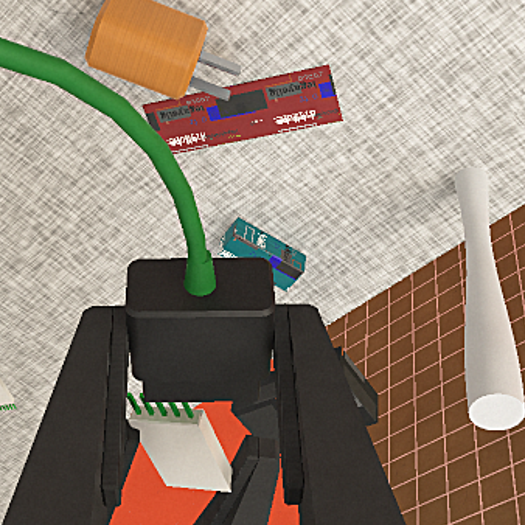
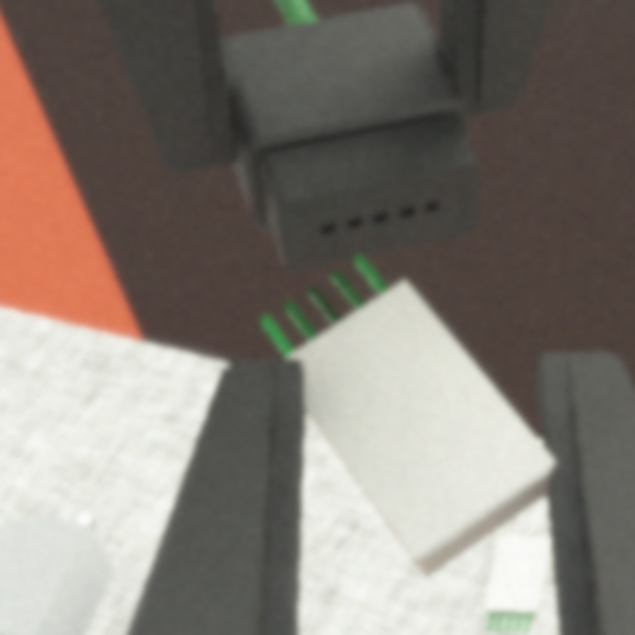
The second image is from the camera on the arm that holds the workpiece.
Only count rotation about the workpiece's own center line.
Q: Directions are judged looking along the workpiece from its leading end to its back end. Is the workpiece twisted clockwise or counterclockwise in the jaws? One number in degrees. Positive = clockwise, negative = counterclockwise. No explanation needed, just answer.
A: 15
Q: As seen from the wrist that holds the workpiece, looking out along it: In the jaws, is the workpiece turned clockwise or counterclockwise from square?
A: Counterclockwise
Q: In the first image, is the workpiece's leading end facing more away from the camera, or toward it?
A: Toward
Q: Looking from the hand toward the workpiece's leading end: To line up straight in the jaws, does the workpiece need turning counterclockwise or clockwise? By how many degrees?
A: 15 degrees clockwise
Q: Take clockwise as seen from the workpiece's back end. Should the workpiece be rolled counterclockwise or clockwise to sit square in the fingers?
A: Clockwise
